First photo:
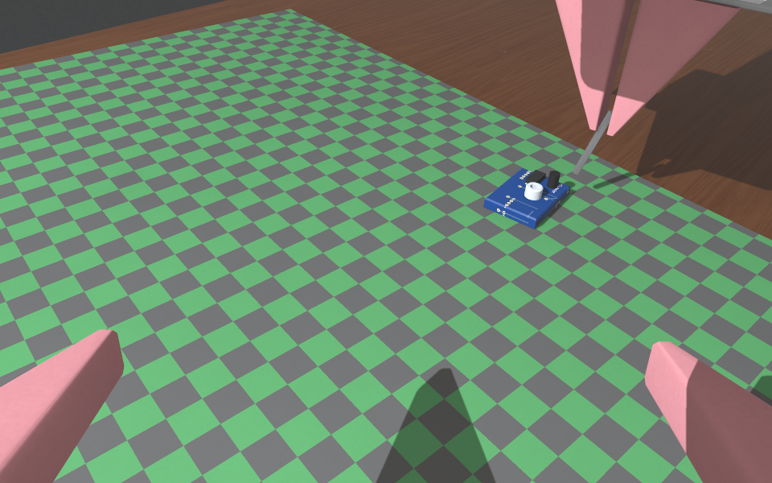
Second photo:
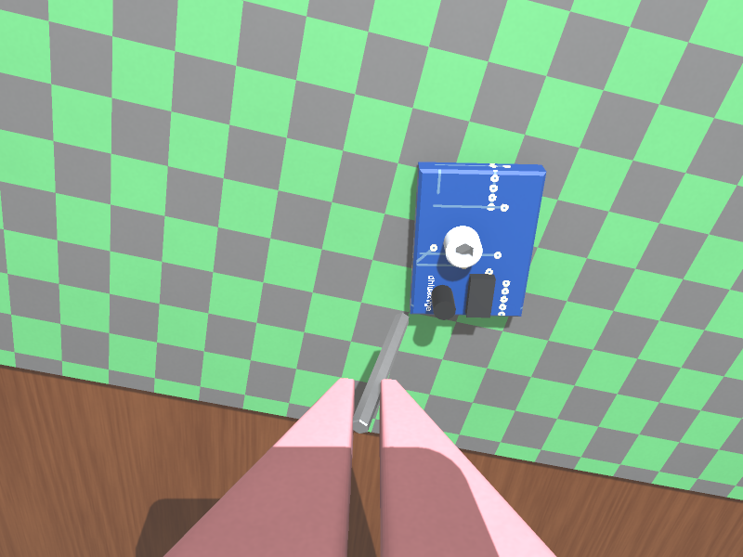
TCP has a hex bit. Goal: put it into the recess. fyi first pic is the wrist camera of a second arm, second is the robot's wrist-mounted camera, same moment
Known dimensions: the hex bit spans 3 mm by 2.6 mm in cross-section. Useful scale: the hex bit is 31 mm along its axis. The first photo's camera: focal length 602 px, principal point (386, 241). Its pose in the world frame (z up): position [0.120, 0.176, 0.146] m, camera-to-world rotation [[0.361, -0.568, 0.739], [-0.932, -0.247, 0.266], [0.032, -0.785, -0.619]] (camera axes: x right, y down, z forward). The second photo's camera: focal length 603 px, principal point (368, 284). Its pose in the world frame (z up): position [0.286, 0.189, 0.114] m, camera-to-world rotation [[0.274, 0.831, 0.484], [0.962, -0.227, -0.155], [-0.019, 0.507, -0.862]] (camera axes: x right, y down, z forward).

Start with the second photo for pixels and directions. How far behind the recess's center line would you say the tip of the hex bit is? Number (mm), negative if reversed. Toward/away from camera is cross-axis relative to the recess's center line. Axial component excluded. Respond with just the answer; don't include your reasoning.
+9.2

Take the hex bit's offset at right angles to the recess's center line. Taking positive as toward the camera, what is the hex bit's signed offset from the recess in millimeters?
-9.2 mm
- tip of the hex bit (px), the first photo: (575, 172)
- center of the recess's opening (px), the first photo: (534, 186)
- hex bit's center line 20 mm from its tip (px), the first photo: (598, 134)
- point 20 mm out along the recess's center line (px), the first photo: (544, 144)
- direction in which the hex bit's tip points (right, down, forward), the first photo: [-0.23, 0.67, 0.70]
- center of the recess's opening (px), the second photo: (464, 252)
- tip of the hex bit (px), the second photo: (402, 318)
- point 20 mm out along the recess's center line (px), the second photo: (478, 308)
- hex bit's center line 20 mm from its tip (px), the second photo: (376, 383)
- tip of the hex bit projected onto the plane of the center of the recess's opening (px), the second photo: (401, 302)
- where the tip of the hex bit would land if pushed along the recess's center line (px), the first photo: (572, 184)
